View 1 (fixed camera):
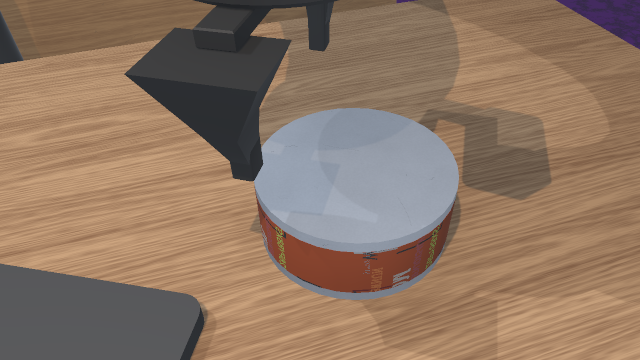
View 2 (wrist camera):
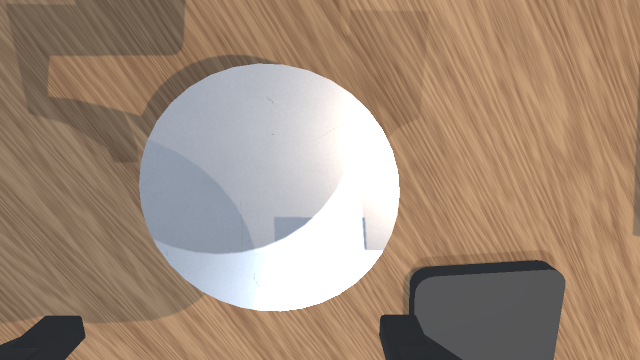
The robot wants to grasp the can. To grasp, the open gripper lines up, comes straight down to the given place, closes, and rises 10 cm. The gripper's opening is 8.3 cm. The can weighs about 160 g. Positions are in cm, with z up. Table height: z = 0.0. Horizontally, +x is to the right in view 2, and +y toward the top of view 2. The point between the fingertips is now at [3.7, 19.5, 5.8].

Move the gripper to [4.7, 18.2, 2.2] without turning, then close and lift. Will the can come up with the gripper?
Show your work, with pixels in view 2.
Open fingertips: [177, 290] and [384, 290]
Their height above the table: 2.2 cm
Way in: clear.
The fingers overlap it by 1.3 cm from their tips.
They only catch its edge, so the first finger pushes it aside.
Answer: No
